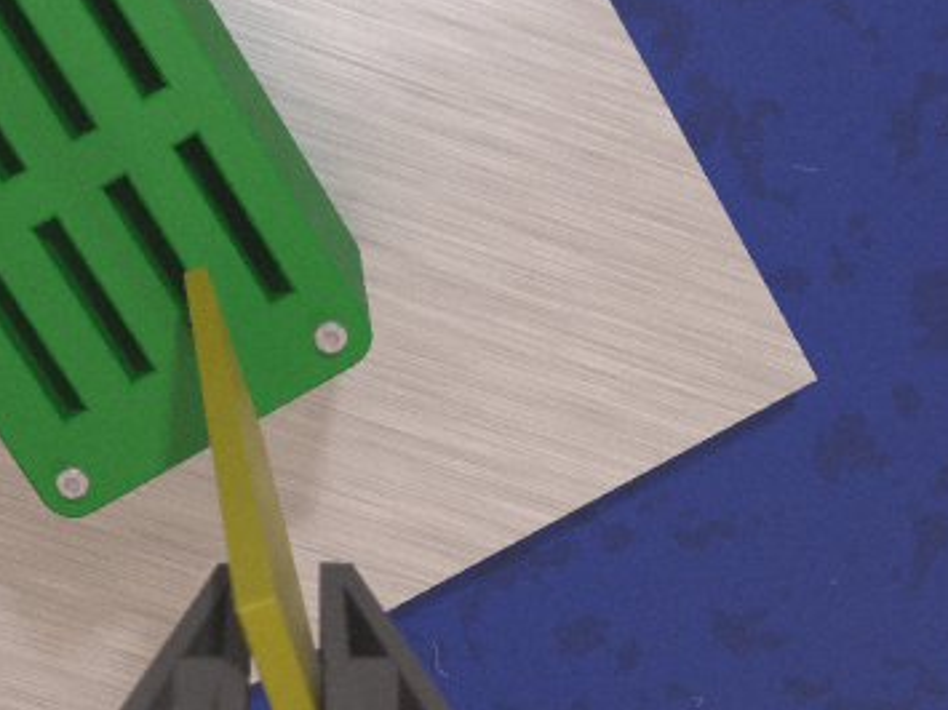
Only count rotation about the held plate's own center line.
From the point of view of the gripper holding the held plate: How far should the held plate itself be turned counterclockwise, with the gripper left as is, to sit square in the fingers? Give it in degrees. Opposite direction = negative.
-17
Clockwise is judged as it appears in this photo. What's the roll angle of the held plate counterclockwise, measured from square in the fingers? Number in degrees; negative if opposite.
17
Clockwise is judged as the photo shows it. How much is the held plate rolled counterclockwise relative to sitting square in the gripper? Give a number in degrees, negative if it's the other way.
17
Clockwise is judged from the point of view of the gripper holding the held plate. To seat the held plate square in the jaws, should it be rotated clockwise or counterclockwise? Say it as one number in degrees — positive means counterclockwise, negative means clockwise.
-17
